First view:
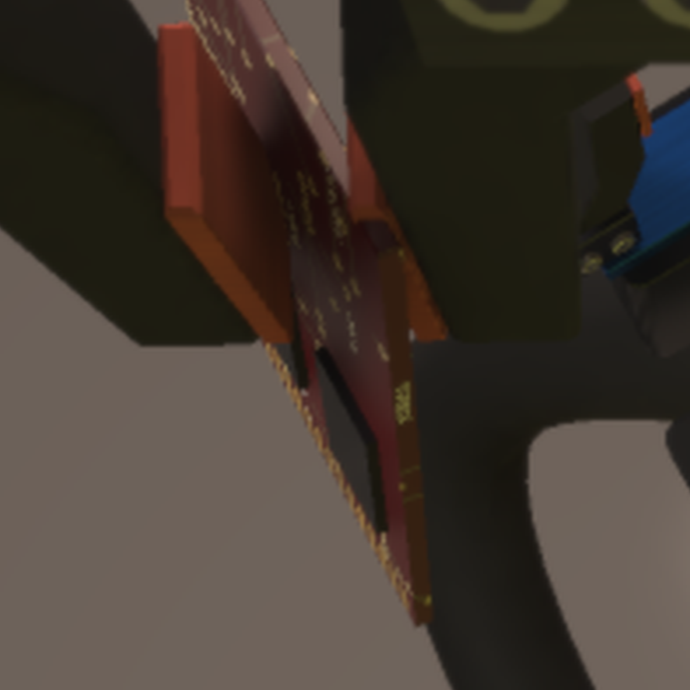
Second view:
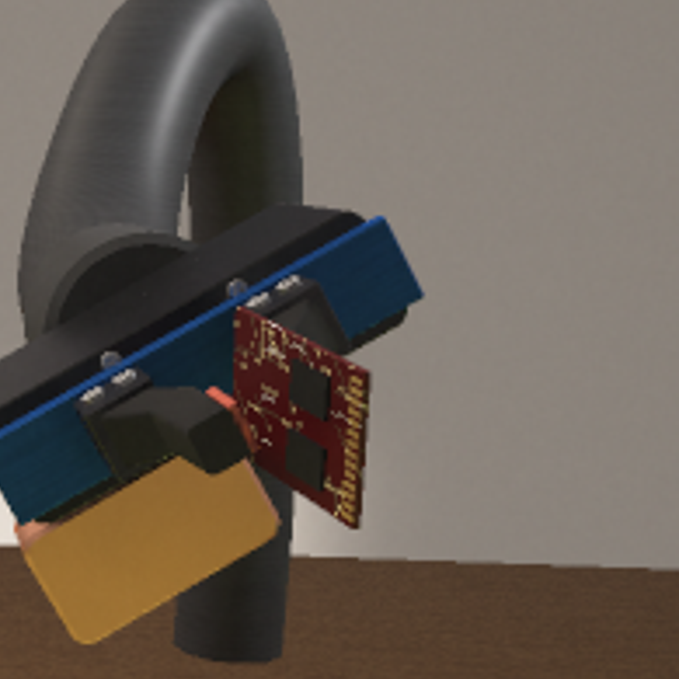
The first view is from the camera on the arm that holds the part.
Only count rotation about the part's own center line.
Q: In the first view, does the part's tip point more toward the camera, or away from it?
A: away

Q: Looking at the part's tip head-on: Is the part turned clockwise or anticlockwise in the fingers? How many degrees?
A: clockwise, 28°

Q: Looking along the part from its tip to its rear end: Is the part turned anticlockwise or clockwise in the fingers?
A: clockwise

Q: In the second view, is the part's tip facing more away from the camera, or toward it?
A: toward

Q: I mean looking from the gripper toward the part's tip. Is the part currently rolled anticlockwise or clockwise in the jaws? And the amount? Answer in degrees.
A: anticlockwise, 28°
